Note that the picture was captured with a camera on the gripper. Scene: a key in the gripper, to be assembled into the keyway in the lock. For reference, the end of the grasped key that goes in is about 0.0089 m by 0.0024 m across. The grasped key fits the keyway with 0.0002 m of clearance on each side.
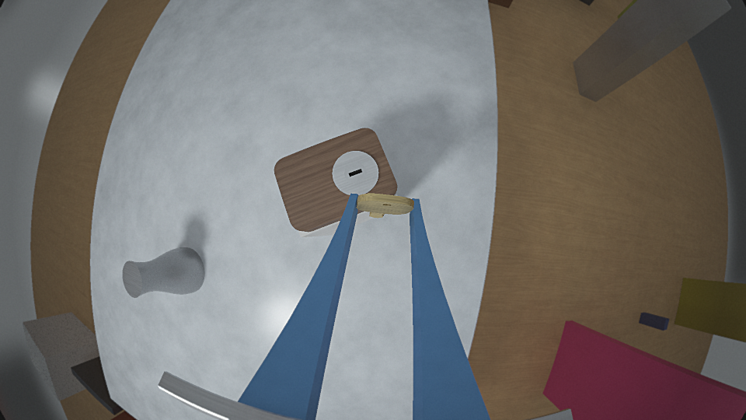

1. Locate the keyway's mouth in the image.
[355, 172]

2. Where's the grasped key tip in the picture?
[375, 215]

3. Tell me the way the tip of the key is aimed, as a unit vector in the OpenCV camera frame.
[-0.12, 0.19, 0.97]

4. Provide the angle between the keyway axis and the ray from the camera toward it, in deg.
14°

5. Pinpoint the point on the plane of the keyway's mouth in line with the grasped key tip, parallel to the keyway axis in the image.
[375, 217]

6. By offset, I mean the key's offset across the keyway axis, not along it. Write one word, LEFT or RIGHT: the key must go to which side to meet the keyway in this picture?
LEFT

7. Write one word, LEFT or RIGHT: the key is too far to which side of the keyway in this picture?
RIGHT

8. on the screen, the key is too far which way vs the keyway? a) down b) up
a

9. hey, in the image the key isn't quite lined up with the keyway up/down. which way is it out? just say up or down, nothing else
down

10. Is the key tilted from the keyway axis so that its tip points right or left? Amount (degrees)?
Left, 4°

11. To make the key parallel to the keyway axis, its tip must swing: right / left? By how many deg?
Right, 4°

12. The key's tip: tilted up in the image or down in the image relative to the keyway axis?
Down

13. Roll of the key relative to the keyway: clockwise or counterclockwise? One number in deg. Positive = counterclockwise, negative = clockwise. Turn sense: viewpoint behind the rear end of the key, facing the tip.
-27

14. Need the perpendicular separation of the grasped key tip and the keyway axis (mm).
32.6 mm
